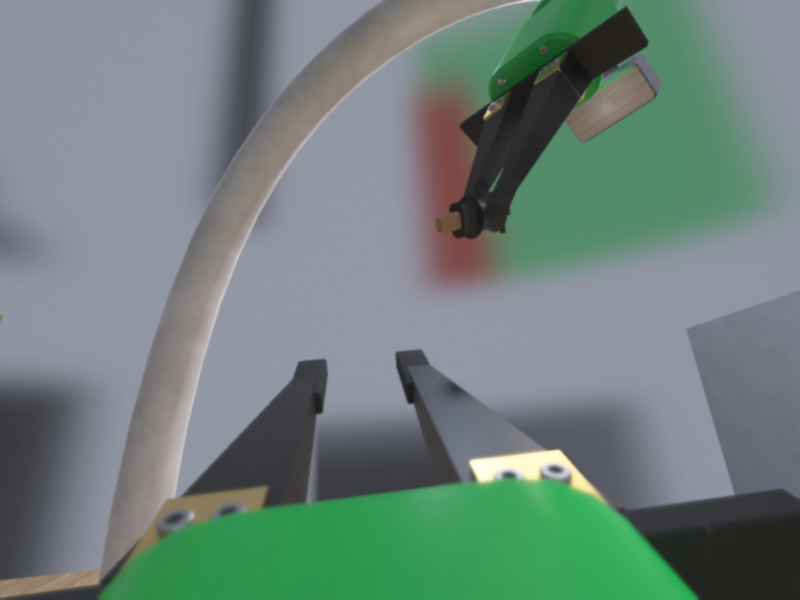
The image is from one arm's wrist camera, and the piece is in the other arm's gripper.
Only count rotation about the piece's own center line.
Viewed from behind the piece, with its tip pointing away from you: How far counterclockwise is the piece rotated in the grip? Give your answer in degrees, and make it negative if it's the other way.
13

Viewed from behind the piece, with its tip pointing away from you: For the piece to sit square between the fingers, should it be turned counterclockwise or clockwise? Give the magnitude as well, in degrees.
clockwise, 13°

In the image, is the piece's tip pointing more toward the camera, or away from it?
toward

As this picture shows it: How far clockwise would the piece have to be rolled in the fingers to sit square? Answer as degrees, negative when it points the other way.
-13
